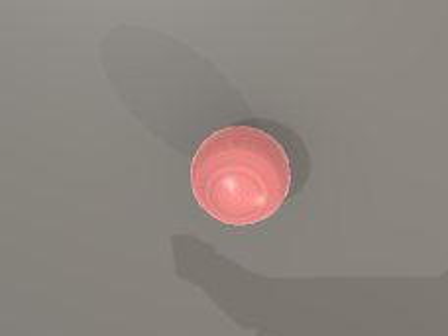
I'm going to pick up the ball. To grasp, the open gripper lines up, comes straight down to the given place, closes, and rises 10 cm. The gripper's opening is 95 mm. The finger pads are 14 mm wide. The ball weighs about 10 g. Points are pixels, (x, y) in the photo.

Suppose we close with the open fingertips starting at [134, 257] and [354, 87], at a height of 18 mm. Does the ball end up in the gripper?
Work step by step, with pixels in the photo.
Way in: clear.
The fingers overlap it by 14 mm from their tips.
Width at the pads: 30 mm
Once gripped, the pads press on it about 10° from head-on.
Weight: about 10 g
Center of mass: [240, 175], 1 mm horizontally from the middle of where it's gripped
The pads can hold that.
Answer: Yes.
